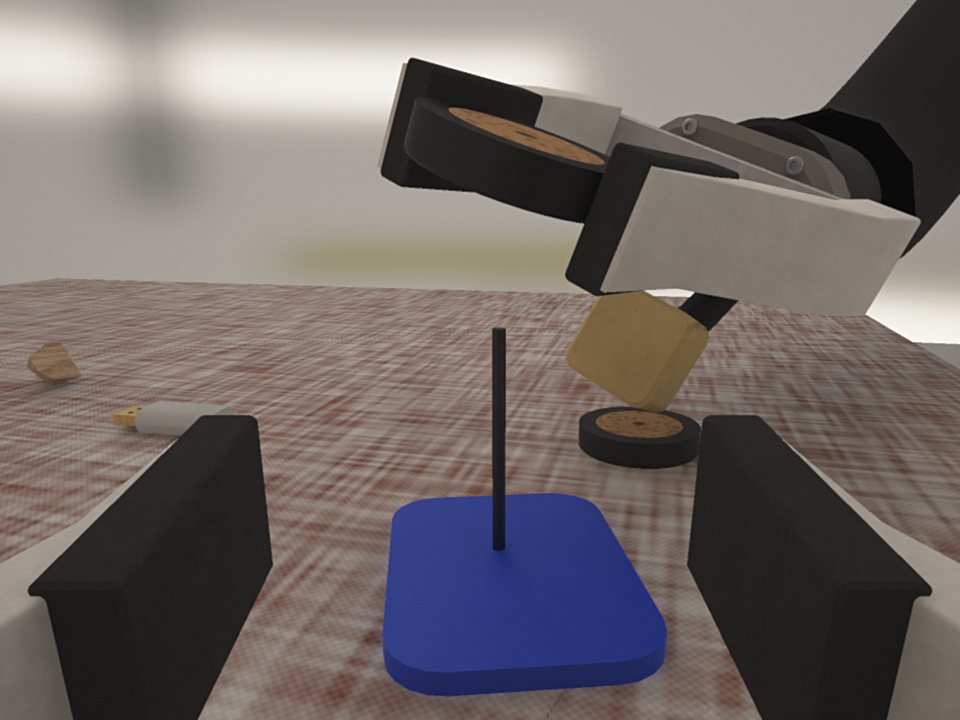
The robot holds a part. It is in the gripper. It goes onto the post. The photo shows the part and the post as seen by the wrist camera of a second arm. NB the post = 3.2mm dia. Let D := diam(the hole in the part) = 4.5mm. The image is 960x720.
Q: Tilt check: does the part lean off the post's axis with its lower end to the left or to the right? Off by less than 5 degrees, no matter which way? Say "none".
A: Left
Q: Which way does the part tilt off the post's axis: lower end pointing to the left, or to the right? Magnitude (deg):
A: Left, 18 degrees
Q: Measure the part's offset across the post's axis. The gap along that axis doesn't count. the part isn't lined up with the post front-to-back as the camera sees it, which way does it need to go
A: back, away from the camera
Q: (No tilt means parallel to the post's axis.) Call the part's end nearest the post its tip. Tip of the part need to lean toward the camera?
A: Yes
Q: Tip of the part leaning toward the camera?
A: No
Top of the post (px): (499, 328)
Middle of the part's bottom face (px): (511, 182)
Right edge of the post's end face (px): (506, 328)
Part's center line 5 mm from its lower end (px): (519, 157)
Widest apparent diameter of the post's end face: 14 px
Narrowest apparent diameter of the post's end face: 3 px
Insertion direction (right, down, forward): [0.01, 0.97, 0.22]
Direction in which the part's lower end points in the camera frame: [-0.30, 0.86, 0.41]
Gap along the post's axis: 32 mm
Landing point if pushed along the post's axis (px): (510, 344)
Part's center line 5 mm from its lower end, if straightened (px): (511, 155)
